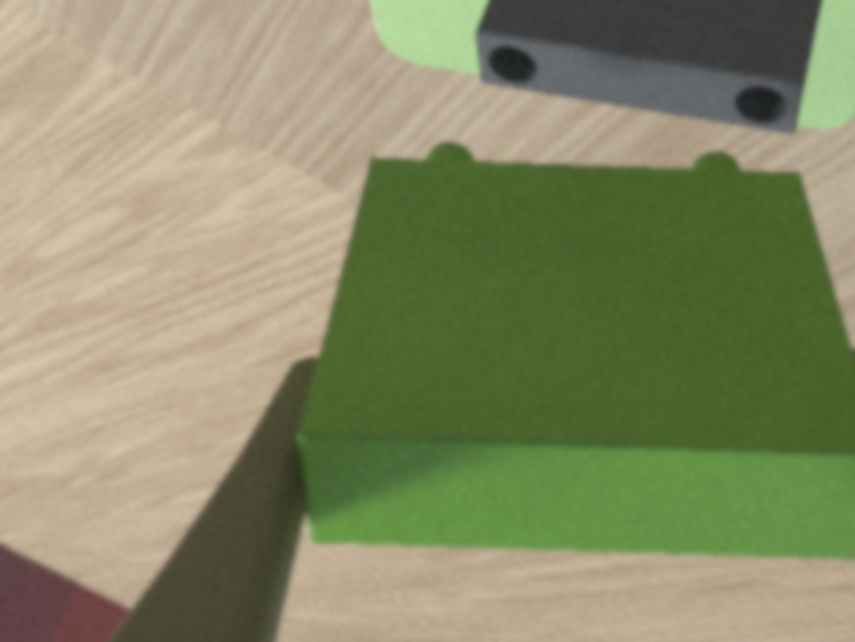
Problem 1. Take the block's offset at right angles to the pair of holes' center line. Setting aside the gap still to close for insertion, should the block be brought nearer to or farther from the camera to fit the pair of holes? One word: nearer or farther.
nearer

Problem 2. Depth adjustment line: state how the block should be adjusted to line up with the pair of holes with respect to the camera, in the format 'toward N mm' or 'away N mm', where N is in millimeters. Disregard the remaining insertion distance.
toward 2 mm

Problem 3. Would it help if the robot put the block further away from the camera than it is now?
No

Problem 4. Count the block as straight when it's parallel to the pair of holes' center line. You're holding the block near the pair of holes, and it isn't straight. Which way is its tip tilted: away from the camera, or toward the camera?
away

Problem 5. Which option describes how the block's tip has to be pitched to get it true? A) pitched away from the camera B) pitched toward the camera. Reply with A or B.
B

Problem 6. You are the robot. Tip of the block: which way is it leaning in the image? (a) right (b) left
b

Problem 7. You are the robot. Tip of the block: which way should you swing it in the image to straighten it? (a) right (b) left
a

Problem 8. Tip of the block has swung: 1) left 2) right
1

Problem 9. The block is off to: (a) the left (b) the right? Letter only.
a

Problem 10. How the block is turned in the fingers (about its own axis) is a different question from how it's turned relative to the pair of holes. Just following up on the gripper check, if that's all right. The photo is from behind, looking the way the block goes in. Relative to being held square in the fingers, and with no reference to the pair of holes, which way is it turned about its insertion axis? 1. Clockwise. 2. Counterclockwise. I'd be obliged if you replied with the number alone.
1

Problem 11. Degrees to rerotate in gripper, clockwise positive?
-3°
